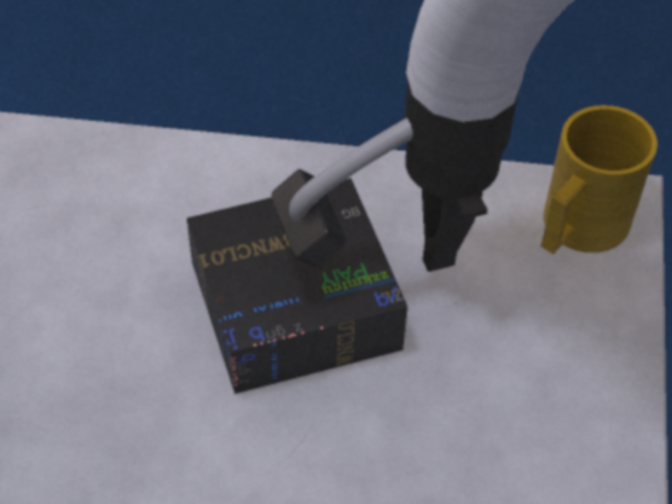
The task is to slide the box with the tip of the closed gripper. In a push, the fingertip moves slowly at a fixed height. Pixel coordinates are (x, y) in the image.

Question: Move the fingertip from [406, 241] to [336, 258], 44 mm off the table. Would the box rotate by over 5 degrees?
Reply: No.

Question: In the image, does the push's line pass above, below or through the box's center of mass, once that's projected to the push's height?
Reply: Through it

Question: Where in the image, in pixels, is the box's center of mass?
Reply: [294, 283]
